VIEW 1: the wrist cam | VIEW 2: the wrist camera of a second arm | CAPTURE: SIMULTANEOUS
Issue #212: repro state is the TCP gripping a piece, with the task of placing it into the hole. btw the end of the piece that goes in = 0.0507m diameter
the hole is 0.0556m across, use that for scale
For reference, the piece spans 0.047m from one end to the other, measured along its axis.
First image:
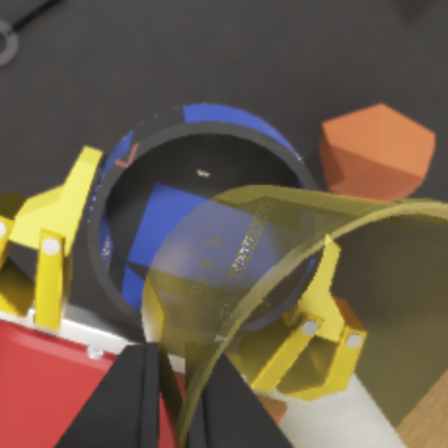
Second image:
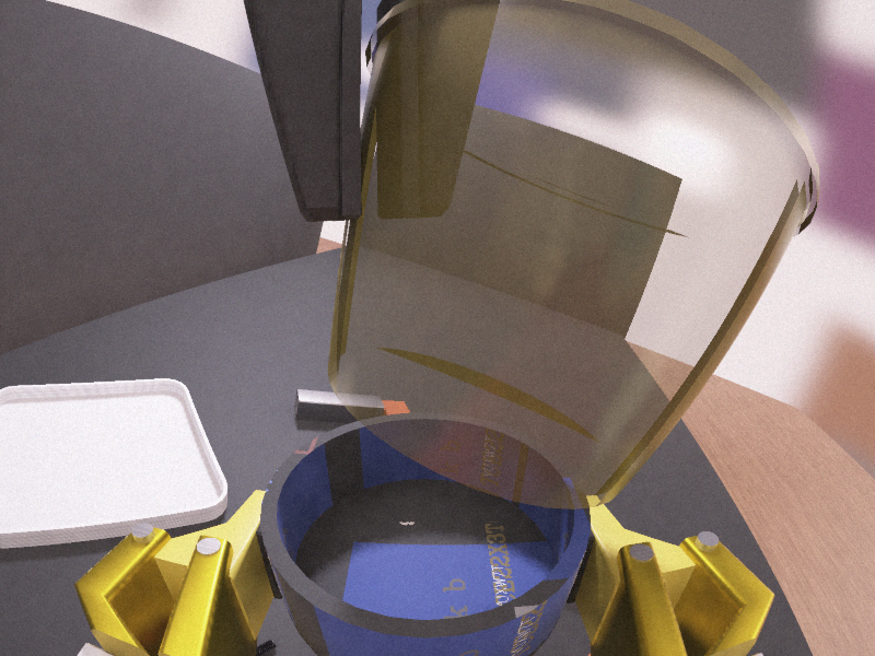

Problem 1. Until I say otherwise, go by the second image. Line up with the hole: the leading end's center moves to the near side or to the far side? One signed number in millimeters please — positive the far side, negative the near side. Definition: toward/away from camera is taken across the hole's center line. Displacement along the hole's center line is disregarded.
1.1
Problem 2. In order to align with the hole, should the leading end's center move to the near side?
no
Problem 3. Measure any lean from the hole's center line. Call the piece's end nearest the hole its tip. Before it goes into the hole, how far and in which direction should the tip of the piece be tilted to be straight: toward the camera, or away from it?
10° away from the camera
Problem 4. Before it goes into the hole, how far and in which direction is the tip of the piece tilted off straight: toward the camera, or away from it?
10° toward the camera
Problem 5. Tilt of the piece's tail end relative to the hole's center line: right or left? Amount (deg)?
19° right
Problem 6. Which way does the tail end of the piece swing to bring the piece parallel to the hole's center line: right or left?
left
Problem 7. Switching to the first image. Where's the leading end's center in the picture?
(245, 290)
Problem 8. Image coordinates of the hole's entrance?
(208, 239)
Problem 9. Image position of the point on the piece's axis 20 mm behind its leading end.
(290, 331)
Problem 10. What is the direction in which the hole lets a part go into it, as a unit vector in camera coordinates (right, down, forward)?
[0.02, -0.42, 0.91]
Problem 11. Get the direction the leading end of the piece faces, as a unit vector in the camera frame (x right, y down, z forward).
[-0.35, -0.37, 0.86]
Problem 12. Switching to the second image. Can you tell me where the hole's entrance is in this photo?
(425, 494)
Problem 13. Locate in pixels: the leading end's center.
(480, 414)
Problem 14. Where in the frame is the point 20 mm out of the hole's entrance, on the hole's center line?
(427, 403)
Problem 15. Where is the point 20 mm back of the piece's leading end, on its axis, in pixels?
(529, 299)
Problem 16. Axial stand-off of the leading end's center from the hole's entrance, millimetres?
18.9 mm
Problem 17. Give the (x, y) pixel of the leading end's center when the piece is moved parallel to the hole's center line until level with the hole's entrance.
(472, 500)
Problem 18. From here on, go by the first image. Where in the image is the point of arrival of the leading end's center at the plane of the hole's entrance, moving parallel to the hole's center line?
(236, 255)
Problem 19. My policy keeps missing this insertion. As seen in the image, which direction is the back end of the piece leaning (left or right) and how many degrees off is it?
Right, 21 degrees
